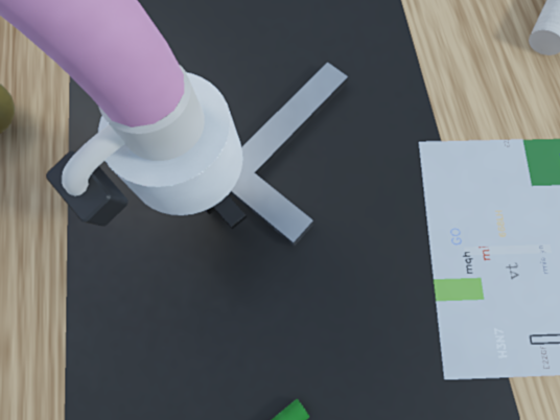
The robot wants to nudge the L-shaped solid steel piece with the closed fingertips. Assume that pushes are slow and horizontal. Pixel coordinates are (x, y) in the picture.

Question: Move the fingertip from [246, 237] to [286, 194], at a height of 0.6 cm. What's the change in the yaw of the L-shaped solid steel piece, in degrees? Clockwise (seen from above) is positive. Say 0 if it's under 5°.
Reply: -11
